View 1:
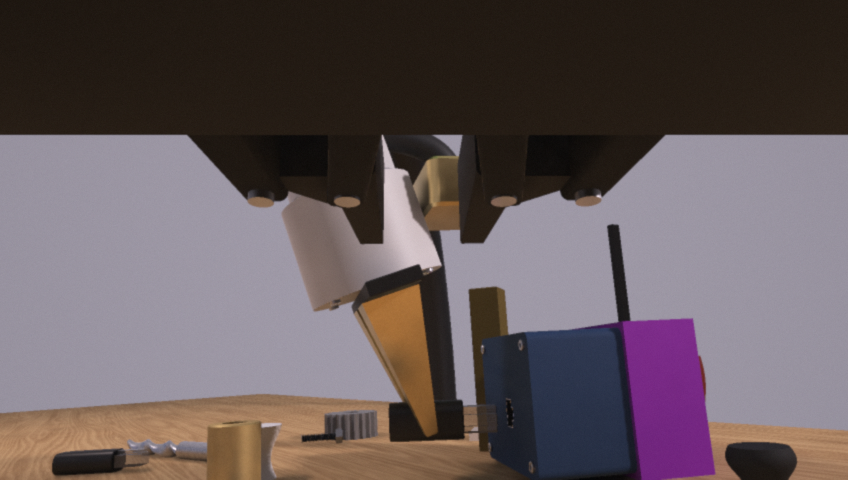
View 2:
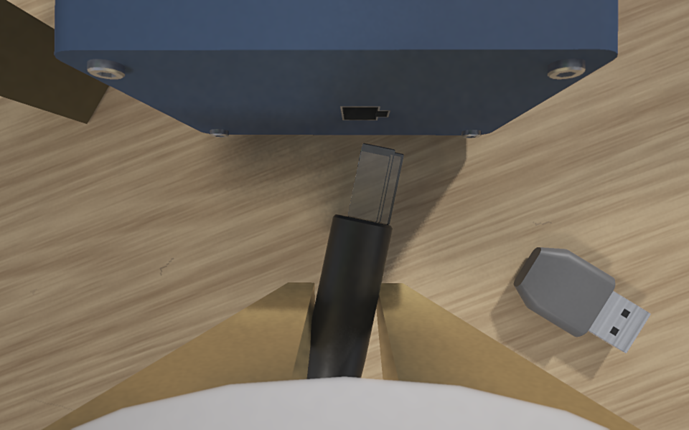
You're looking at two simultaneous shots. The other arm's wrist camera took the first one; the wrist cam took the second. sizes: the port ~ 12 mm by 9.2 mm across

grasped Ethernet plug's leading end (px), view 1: (496, 417)
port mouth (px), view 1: (509, 413)
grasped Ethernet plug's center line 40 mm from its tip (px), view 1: (409, 421)
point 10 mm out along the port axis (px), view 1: (488, 414)
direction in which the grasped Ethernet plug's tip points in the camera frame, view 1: [1.00, -0.05, -0.03]
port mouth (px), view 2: (360, 113)
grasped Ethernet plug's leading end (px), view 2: (377, 150)
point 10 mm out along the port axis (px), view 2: (359, 161)
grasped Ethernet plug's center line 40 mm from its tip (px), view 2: (338, 335)
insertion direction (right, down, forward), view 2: [0.01, -1.00, 0.00]
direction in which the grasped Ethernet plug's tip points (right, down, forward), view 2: [0.20, -0.98, 0.01]
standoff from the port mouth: 7.4 mm
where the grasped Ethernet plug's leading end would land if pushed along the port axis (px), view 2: (377, 115)
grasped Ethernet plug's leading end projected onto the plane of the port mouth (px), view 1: (512, 416)
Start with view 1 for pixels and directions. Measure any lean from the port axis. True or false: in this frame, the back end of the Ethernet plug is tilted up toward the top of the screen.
True
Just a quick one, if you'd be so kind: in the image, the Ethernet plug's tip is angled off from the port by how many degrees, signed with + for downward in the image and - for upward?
+2°
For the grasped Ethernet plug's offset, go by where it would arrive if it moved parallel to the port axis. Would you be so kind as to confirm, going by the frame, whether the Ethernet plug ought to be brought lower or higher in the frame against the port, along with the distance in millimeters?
Higher, 1.8 mm
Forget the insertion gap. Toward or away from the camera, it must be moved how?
Away from the camera
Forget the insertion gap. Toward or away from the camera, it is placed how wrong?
Too much toward the camera
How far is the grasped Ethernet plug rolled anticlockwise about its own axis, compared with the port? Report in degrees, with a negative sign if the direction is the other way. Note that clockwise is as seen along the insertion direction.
-2
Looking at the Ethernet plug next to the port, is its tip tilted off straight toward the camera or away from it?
Its tip is tilted off toward the camera.
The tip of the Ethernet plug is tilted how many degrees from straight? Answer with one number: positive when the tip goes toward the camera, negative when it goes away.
+11°
